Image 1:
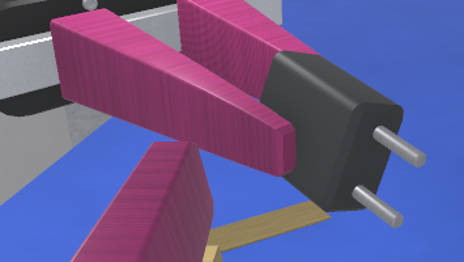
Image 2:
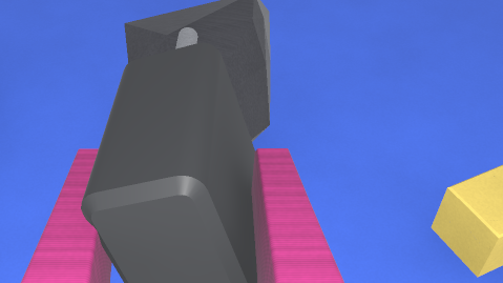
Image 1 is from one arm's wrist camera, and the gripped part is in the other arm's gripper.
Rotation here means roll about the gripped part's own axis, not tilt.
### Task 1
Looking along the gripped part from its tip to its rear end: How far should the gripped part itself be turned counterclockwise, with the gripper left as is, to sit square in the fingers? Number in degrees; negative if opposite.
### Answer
19
